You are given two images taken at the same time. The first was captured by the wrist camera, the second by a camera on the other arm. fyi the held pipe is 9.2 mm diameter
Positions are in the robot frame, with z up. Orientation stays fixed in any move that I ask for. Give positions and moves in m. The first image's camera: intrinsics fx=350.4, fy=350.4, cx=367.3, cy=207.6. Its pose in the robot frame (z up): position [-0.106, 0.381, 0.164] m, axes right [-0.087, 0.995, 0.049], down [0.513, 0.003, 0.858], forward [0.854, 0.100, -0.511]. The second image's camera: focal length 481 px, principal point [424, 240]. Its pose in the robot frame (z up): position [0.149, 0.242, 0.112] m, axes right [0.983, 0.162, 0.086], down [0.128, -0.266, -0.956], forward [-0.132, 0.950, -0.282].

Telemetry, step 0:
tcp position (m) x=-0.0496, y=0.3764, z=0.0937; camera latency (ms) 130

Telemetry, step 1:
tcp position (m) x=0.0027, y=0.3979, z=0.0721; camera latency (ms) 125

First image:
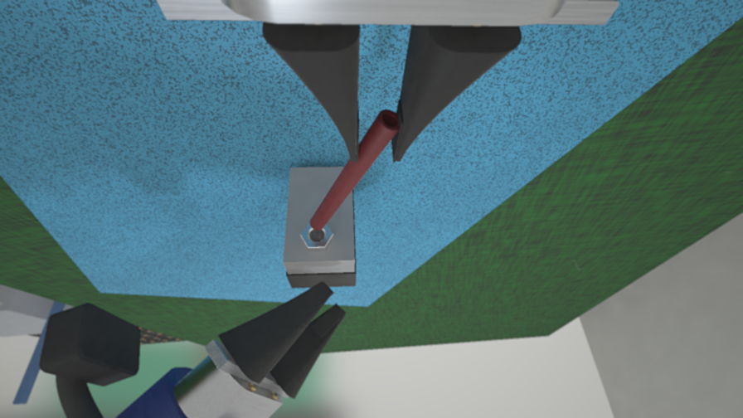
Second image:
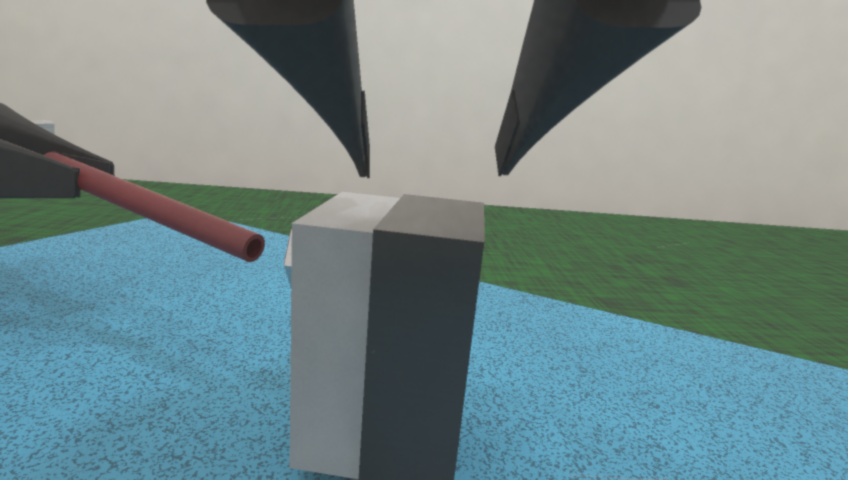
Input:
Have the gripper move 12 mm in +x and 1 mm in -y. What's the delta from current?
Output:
x=0.0120, y=-0.0010, z=0.0000

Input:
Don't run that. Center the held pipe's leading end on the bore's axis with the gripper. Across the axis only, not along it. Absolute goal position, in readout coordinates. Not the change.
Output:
x=0.0028, y=0.3965, z=0.0725

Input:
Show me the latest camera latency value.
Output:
125 ms

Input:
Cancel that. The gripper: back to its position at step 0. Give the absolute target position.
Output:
x=-0.0496, y=0.3764, z=0.0937
